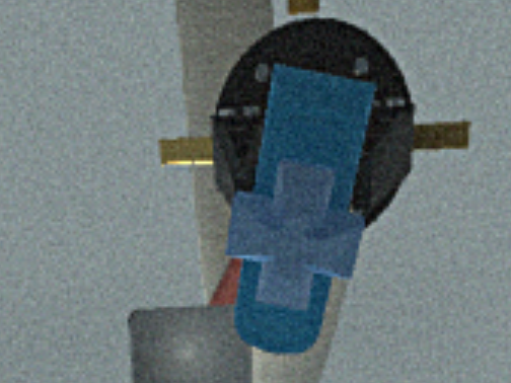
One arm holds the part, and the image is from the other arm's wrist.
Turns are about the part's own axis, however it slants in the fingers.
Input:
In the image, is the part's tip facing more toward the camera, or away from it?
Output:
toward
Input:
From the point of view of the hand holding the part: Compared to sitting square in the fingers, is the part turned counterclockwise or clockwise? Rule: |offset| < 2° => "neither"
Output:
counterclockwise
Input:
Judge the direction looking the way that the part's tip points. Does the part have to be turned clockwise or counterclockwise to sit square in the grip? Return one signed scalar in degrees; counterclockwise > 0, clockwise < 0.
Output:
-13
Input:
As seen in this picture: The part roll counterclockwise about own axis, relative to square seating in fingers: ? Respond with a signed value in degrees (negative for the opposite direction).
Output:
-13
